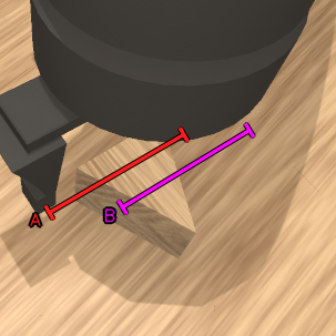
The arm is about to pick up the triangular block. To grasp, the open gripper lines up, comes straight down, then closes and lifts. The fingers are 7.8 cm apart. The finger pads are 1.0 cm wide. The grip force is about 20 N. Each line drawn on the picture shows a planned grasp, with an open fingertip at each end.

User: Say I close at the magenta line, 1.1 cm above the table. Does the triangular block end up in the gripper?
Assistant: No
